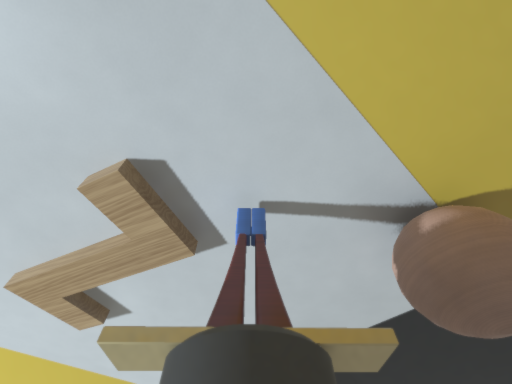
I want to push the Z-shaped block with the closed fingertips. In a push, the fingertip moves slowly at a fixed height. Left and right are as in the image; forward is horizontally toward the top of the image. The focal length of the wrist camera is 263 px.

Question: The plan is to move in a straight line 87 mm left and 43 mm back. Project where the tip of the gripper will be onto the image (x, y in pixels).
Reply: [128, 259]

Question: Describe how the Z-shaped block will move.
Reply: It slides along with almost no turn.
